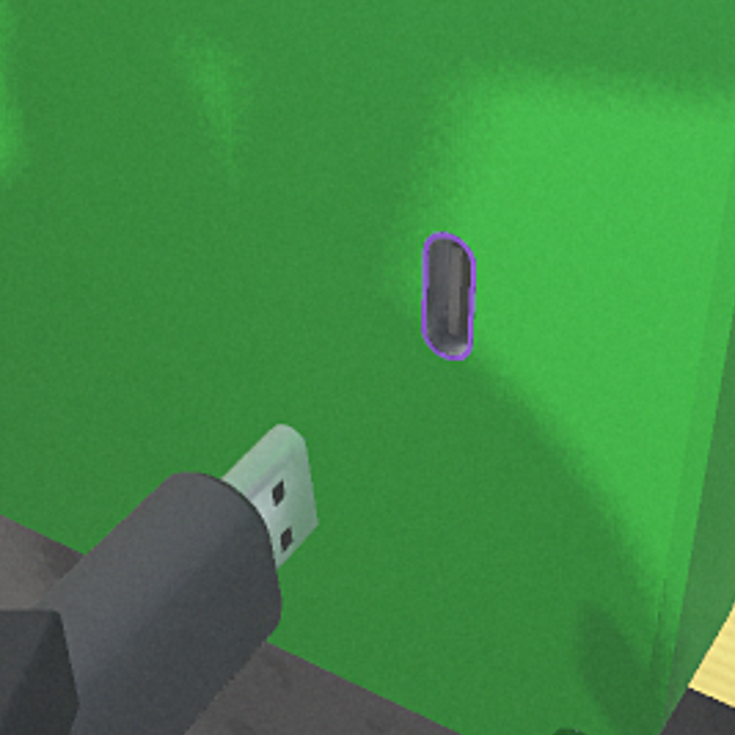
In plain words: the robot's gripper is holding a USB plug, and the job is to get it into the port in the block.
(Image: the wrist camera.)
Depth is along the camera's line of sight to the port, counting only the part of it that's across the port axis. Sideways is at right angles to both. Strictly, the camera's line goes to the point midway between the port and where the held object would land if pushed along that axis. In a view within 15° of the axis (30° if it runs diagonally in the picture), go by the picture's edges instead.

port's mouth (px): (448, 297)
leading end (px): (297, 476)
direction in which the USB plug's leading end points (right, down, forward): [0.47, -0.53, 0.70]
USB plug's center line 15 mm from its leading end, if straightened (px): (135, 636)
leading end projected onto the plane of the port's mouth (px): (402, 372)
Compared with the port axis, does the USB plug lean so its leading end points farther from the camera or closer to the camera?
closer
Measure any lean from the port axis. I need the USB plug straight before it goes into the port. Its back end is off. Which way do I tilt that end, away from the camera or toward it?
Toward the camera.
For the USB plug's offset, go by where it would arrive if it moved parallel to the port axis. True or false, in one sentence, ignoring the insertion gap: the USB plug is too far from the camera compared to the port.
True, it is too far from the camera.
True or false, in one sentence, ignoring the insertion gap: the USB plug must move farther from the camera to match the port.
False, it must not move farther from the camera.
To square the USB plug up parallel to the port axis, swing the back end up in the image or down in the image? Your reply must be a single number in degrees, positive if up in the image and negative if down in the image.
1
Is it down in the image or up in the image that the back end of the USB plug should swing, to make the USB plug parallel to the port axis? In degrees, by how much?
up, 1°
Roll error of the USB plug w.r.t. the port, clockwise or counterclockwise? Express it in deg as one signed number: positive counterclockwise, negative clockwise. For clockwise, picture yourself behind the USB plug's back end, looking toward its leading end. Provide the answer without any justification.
5
